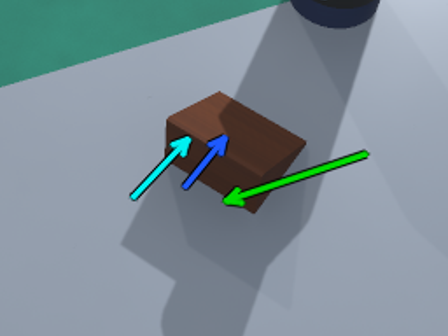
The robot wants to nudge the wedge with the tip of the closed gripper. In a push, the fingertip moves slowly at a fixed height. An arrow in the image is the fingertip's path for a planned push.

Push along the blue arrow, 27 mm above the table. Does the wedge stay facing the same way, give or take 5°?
Yes
